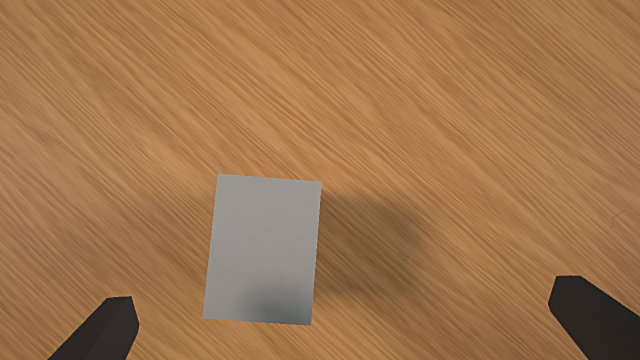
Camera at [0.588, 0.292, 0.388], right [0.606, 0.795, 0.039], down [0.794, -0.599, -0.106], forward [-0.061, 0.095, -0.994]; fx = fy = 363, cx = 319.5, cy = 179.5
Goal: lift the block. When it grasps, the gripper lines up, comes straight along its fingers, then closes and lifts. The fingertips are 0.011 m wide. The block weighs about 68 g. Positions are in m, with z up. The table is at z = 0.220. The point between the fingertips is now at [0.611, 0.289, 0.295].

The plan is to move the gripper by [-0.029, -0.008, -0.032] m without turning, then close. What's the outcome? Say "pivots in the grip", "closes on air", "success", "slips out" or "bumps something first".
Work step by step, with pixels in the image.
Open fingertips: [110, 231] and [418, 219]
Their height above the table: 0.043 m
Way in: clear.
The fingers overlap it by 0.010 m from their tips.
Width at the pads: 0.035 m
Once gripped, the pads press on it about 5° from head-on.
Weight: about 68 g
Center of mass: [270, 243]
The pads can hold that.
Answer: success

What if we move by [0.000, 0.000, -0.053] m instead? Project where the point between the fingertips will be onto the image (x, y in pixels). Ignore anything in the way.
[333, 270]

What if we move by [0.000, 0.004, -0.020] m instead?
[351, 278]

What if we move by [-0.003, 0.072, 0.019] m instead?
[614, 97]

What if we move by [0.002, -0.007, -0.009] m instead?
[328, 315]

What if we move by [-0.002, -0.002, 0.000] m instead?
[337, 301]

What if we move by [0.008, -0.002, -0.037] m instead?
[346, 297]
